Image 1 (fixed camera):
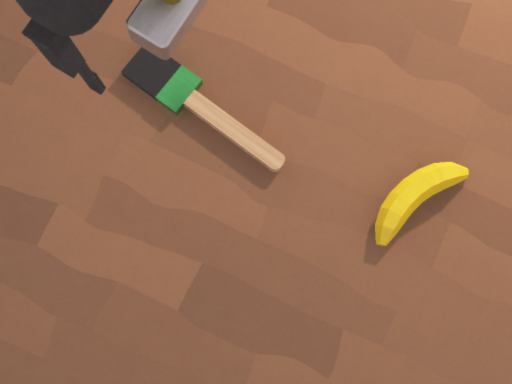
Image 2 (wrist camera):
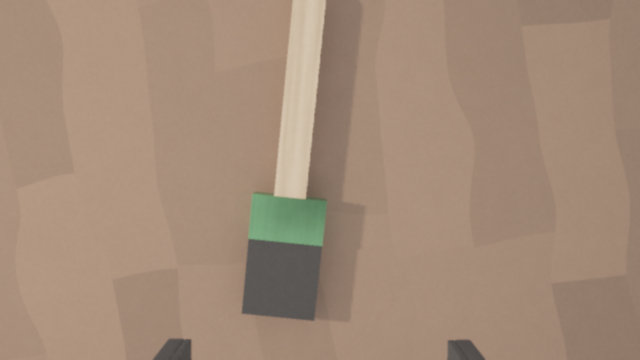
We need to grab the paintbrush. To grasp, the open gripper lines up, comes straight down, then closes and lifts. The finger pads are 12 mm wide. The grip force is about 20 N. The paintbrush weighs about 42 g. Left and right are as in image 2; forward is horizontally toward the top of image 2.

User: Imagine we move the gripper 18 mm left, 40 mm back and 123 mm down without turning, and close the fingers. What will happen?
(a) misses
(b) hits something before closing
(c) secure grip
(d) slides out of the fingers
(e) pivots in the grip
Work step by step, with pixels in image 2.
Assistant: Open fingertips: (224, 320) and (355, 321)
Their height above the table: 4 mm
Way in: clear.
The fingers overlap it by 8 mm from their tips.
They meet a corner or a slope.
That's too steep for friction to hold.
Answer: d
